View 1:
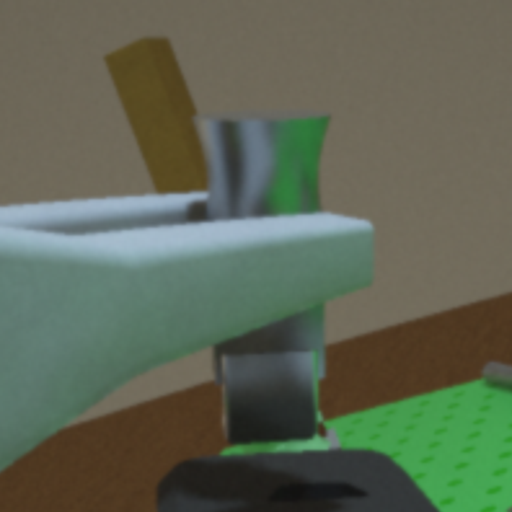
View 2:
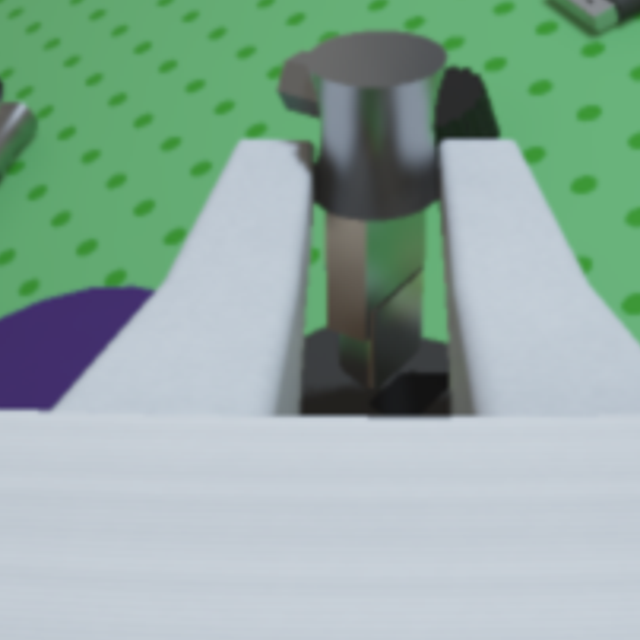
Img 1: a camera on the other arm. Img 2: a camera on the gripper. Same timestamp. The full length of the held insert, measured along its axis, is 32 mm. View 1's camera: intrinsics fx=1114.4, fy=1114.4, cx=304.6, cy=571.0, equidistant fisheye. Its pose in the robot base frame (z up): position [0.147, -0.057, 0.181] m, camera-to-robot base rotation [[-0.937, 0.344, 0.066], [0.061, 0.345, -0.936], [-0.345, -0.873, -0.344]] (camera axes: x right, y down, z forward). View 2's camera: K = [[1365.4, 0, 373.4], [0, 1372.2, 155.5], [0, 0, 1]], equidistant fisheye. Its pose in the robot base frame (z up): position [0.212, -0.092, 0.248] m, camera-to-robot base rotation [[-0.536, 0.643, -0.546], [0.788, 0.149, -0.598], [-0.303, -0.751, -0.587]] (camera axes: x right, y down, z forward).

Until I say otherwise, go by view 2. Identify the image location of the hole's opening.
(409, 394)
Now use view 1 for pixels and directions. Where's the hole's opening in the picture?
(315, 491)
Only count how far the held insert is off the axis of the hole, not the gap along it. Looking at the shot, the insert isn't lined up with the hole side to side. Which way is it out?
Left
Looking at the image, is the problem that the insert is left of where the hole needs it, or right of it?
It's left of it.
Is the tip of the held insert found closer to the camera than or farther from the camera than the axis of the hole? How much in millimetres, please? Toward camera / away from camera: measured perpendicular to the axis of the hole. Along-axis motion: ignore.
0 mm
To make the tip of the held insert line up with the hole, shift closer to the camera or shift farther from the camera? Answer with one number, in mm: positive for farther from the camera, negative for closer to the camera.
0
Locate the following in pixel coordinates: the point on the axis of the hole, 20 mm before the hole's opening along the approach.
(312, 296)
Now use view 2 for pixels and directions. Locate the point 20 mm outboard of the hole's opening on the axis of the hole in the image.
(388, 215)
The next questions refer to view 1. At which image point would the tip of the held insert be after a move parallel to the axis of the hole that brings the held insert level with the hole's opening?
(271, 493)
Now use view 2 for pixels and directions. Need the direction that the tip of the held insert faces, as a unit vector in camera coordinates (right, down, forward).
[0.00, 0.89, 0.46]
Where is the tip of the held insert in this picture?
(376, 363)
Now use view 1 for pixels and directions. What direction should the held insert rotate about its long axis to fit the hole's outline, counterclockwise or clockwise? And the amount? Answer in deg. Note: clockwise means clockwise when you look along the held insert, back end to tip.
clockwise, 1.0°
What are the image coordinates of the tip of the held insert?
(269, 434)
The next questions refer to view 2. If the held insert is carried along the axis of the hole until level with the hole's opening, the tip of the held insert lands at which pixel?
(383, 416)
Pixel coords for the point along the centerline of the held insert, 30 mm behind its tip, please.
(377, 77)
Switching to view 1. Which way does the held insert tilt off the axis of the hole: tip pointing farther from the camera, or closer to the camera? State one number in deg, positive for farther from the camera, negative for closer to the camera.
8.1
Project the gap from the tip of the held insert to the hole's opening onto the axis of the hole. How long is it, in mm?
6 mm
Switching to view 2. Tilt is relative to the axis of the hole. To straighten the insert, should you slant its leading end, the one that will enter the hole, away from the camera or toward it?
toward
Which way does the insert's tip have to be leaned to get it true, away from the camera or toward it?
Toward
